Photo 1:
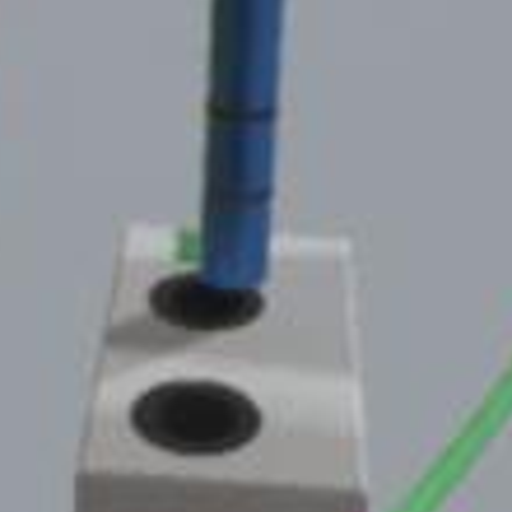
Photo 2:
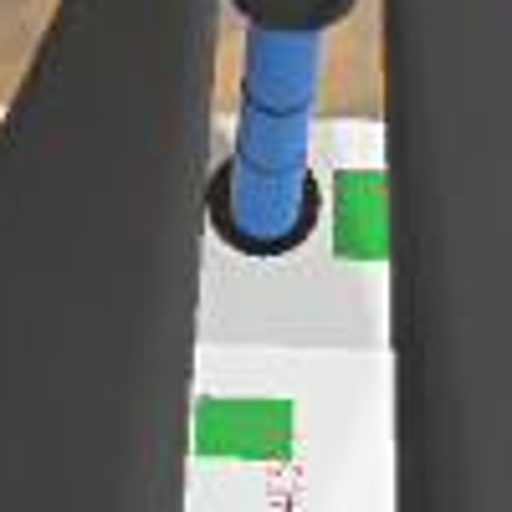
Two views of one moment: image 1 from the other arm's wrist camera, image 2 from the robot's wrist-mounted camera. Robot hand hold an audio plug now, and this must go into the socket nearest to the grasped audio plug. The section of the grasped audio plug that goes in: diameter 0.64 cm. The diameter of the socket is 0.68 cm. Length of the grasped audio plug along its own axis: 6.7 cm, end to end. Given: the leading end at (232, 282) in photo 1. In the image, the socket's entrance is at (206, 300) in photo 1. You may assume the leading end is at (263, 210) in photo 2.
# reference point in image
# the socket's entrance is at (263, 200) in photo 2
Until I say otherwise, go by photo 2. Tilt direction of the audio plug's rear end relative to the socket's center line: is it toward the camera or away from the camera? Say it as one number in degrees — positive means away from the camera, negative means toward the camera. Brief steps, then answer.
If it were straight, the audio plug would be seen about 34° from end-on
It's seen about 35° from end-on
Its rear end leans 35 - 34 = 1° away from the camera, so its leading end points toward the camera
Answer: +1

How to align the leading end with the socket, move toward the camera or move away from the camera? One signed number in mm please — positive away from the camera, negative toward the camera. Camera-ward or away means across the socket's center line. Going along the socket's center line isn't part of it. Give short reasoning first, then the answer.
Photo 2: leading end at (263, 210), socket at (263, 200)
Photo 1: leading end at (232, 282), socket at (206, 300)
Let g be the gap along the axis, d the offset away from photo 2's camera, and s the offset to the right in photo 2
s ≈ 0.0 mm
In photo 2 it looks -0.8 mm out along the axis: 0.57 g + 0.82 d = -0.8
In photo 1 it looks 1.7 mm out along the axis: 0.86 g + 0.01 d + 0.51 s = 1.7
Solving: g = 2.0 mm, d = -2.4 mm
Answer: +2.4
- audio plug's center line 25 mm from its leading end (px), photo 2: (286, 13)
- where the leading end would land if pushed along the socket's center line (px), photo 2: (263, 224)
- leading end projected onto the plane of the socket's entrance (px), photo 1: (231, 301)

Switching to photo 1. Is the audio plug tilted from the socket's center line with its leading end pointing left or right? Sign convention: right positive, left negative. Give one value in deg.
0
